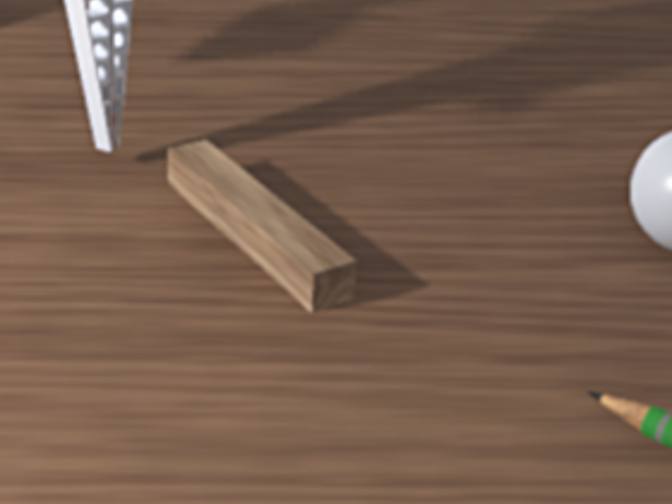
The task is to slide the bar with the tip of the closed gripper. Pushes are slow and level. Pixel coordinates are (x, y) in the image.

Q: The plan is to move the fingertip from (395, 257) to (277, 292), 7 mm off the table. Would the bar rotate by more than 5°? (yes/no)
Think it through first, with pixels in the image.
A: In the image, it goes mostly left.
The center of mass is at (254, 218).
The push's line passes below the center of mass.
Pushing left, below the center of mass, turns it clockwise.
Answer: yes
